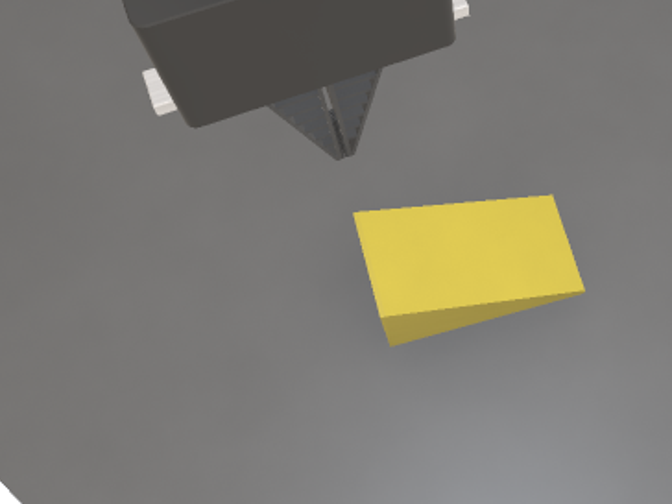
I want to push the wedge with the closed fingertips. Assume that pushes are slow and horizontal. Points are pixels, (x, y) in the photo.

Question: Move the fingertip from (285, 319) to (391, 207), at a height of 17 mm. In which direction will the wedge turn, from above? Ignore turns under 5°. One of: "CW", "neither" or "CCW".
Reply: CW
